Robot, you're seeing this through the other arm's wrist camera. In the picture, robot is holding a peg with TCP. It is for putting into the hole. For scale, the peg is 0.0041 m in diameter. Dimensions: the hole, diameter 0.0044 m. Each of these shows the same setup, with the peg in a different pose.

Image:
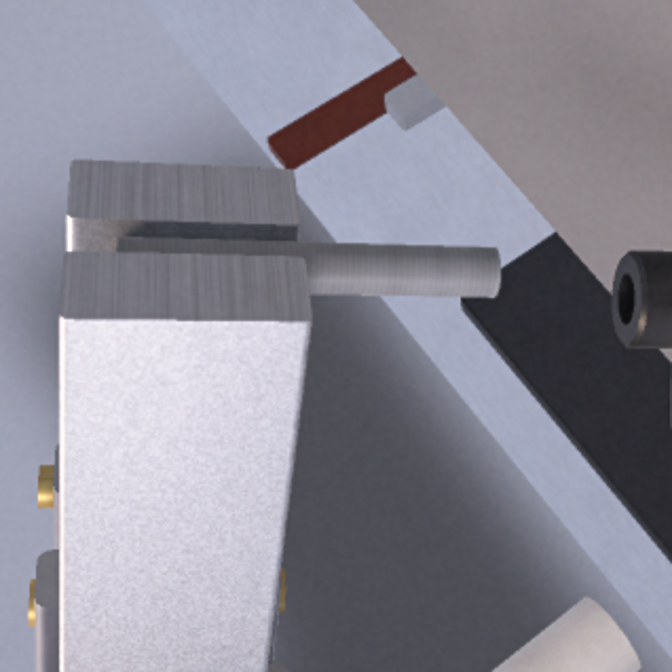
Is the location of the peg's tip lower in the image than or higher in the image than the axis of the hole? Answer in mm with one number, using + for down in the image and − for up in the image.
-2.0
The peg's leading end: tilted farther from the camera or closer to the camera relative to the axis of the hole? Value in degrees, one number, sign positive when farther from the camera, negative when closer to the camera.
0.0
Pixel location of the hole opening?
(626, 299)
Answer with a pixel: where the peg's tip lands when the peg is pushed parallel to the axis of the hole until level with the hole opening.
(628, 275)
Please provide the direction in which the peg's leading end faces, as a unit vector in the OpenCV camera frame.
[0.95, 0.03, 0.33]
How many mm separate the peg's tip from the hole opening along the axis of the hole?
11.6 mm

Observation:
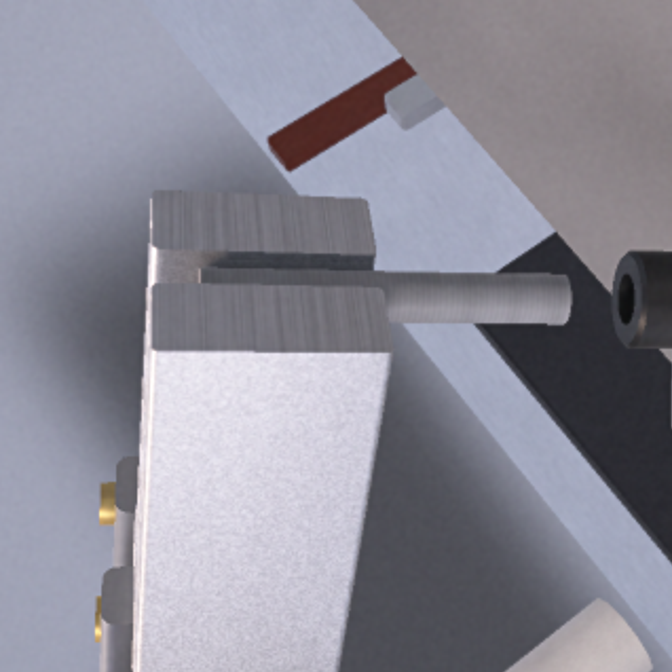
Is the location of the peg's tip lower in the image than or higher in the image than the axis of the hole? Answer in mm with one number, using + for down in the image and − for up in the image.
0.1
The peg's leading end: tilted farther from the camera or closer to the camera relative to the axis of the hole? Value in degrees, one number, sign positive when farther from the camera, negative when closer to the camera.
0.1
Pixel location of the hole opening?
(626, 299)
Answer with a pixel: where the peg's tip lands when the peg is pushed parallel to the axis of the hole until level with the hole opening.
(626, 300)
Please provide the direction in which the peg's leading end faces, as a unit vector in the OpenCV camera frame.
[0.94, 0.02, 0.33]
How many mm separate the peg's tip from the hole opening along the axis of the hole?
5.5 mm

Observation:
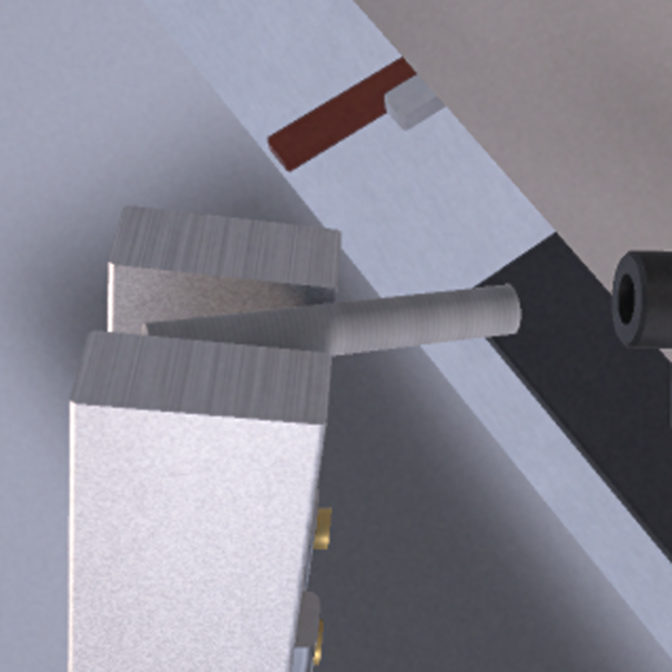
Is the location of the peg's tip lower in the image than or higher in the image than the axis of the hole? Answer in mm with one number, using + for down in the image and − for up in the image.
1.0
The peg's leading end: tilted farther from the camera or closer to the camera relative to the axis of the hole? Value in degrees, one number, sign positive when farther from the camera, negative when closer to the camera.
8.3
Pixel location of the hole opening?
(626, 299)
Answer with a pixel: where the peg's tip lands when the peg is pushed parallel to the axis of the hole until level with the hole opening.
(622, 310)
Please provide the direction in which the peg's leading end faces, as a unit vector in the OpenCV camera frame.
[0.88, -0.08, 0.46]
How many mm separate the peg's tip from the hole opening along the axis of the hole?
9.9 mm

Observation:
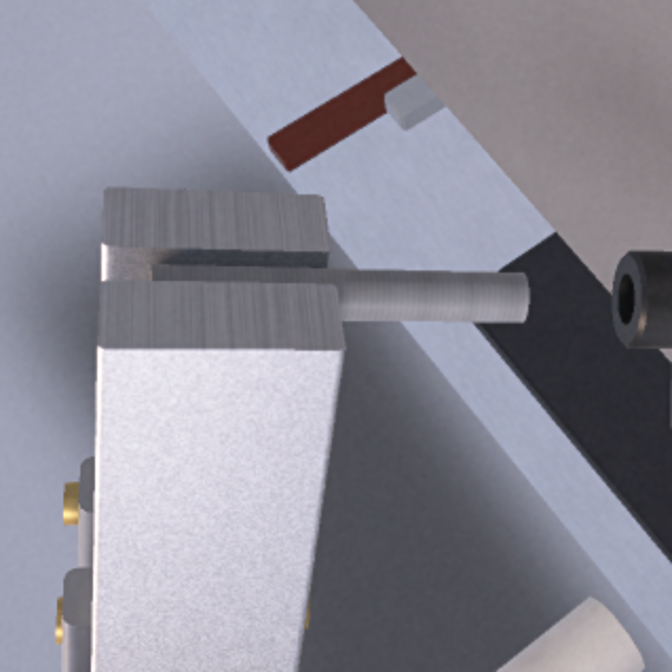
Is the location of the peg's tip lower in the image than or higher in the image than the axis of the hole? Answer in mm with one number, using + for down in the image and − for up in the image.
0.0
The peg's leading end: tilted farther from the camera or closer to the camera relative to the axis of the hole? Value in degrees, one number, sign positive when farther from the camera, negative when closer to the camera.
0.0
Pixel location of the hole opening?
(626, 299)
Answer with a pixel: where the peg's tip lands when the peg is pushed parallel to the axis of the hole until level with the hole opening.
(626, 299)
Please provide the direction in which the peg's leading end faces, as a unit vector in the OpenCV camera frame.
[0.95, 0.03, 0.33]
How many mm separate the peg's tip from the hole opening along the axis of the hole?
9.1 mm

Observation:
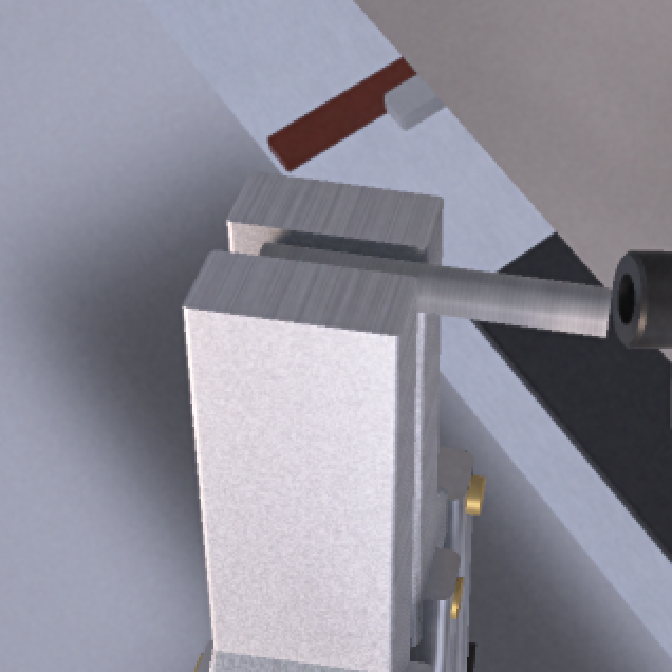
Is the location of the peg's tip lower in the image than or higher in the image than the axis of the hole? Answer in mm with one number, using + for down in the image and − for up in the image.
1.2
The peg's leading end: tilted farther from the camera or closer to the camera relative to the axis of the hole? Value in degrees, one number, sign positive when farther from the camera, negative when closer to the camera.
-19.4
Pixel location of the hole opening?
(626, 299)
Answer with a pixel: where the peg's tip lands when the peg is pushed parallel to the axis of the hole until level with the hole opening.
(630, 313)
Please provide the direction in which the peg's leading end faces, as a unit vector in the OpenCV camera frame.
[0.99, 0.13, -0.01]
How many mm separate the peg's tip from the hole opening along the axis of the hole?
1.9 mm

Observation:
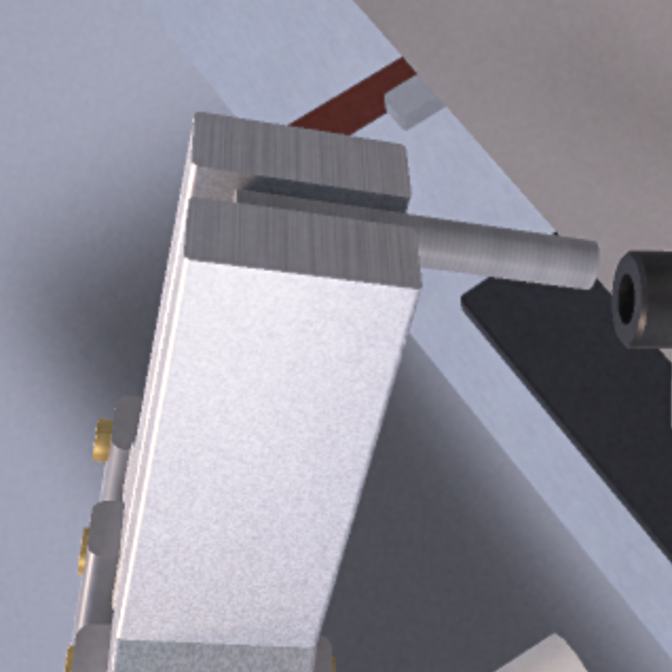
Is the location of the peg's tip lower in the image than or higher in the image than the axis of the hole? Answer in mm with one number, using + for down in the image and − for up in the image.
-2.8
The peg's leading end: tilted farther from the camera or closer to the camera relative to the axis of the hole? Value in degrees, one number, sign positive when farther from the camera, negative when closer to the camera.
0.5
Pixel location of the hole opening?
(626, 299)
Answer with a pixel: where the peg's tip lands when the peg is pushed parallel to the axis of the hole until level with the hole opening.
(629, 266)
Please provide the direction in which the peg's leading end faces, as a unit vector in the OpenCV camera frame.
[0.93, 0.13, 0.33]
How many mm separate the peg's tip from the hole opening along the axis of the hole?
3.4 mm

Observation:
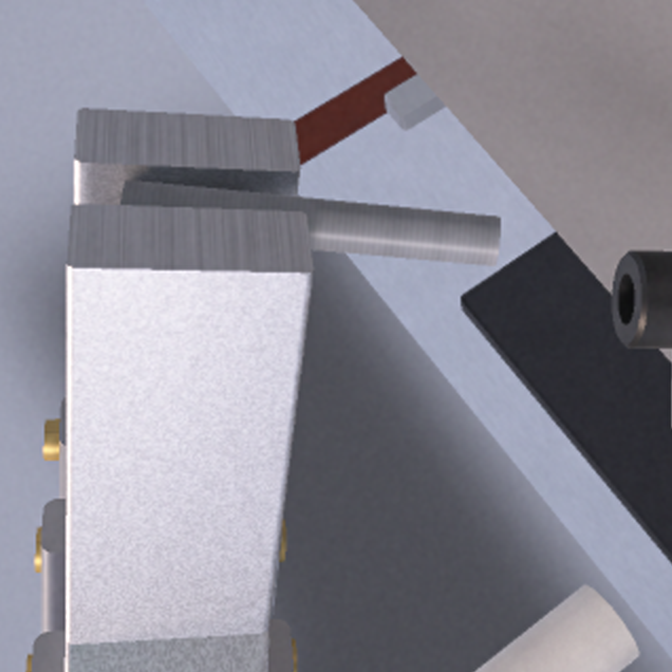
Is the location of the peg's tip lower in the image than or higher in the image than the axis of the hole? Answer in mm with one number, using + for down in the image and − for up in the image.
-4.6
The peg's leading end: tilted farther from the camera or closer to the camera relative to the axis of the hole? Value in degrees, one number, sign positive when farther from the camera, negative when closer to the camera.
-7.6
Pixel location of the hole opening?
(626, 299)
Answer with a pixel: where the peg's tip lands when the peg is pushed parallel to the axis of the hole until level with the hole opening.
(629, 245)
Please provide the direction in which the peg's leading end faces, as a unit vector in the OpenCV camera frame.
[0.98, 0.09, 0.20]
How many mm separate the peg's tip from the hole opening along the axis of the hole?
11.5 mm

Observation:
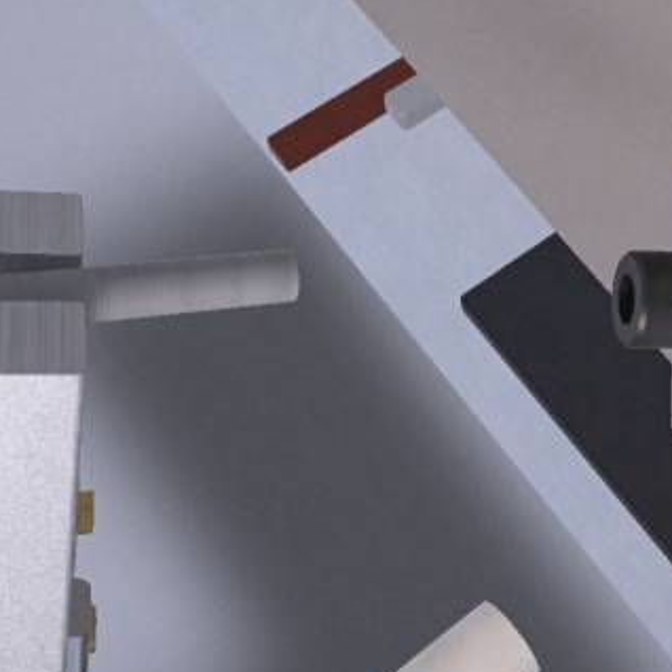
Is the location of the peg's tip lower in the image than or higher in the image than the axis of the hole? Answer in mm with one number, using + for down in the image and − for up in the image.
-1.5
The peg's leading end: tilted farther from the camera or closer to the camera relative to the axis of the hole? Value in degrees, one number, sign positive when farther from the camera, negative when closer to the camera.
9.0
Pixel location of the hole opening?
(626, 299)
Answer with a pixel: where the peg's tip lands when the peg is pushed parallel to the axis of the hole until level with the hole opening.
(623, 281)
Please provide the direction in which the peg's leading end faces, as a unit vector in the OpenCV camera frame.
[0.88, -0.09, 0.47]
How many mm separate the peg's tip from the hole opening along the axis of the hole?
27.9 mm
